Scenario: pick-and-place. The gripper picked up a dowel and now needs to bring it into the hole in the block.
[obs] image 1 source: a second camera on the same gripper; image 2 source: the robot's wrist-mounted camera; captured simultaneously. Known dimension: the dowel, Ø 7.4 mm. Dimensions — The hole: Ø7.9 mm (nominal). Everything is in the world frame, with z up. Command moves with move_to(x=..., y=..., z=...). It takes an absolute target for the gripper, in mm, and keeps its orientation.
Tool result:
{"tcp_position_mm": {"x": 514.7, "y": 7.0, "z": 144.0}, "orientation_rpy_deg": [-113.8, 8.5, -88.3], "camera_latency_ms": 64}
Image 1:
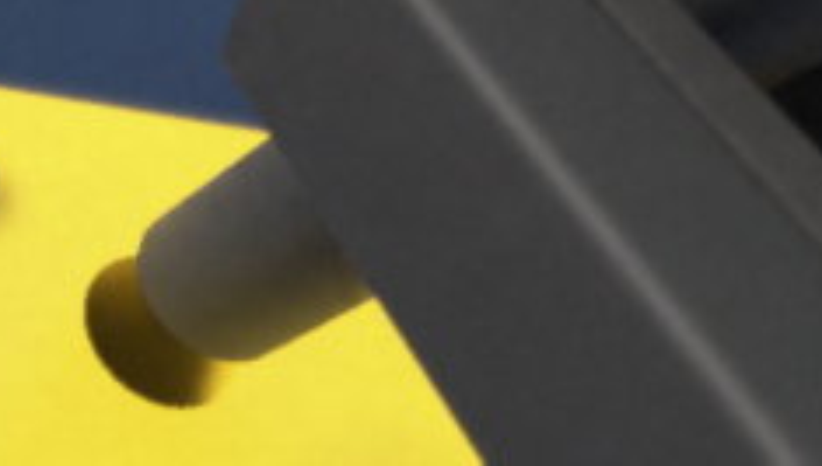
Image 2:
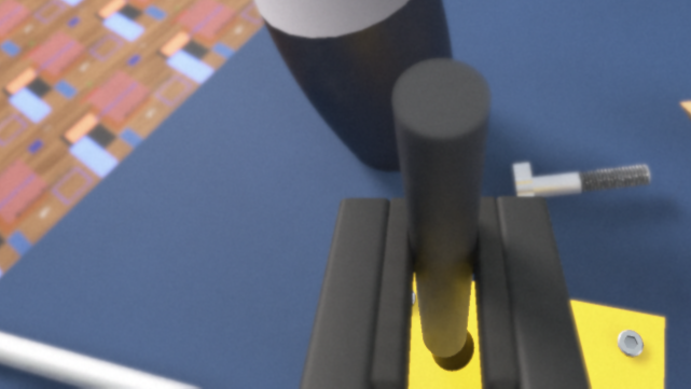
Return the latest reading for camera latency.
64 ms

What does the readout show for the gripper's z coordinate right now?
144.0 mm
